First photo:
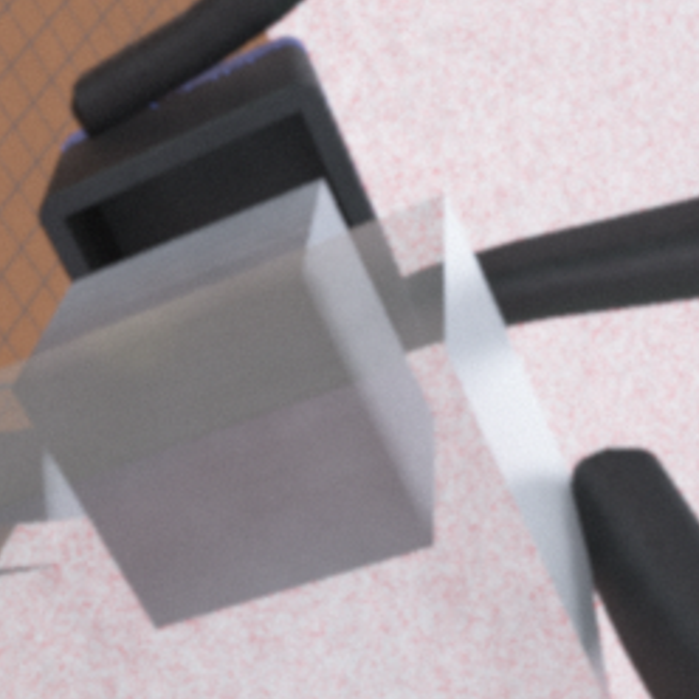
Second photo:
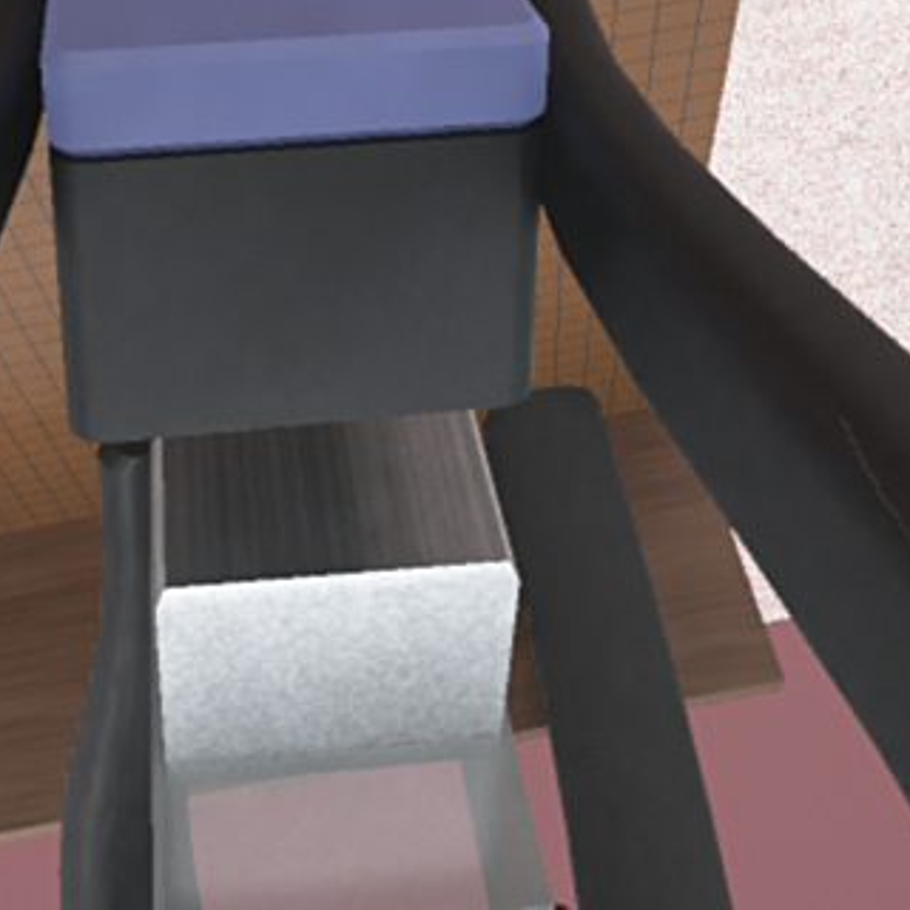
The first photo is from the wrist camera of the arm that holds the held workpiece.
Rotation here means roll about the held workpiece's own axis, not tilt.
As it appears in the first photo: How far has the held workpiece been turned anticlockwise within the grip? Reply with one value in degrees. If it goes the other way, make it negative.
+27
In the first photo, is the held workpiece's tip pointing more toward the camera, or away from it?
away
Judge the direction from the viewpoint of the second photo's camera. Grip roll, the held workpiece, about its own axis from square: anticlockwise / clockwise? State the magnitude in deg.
clockwise, 27°
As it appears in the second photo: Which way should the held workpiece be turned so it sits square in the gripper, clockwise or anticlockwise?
anticlockwise
